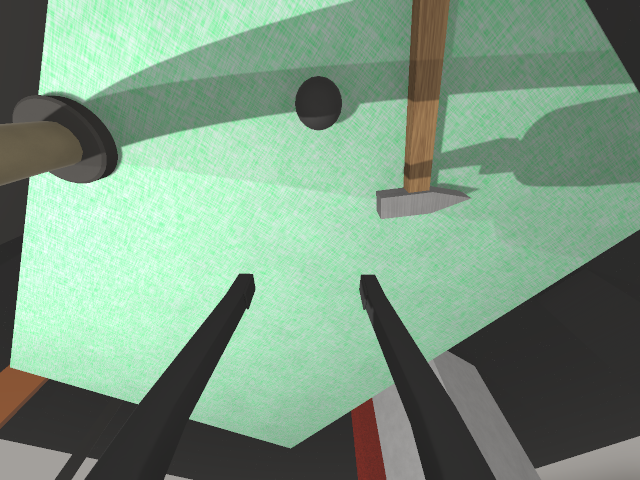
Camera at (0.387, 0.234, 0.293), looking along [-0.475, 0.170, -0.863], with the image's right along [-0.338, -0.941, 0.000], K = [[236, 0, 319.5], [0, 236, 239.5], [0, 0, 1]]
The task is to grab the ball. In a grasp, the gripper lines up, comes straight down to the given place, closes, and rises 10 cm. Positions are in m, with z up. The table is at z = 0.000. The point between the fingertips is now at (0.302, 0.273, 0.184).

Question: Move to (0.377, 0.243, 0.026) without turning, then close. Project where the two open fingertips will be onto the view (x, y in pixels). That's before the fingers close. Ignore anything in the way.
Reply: (284, 116) and (346, 117)

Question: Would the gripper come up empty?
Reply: No.

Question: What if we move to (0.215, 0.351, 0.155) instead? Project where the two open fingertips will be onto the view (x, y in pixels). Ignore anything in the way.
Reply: (231, 350) and (298, 350)

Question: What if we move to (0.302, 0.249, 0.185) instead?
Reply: (290, 272) and (399, 272)
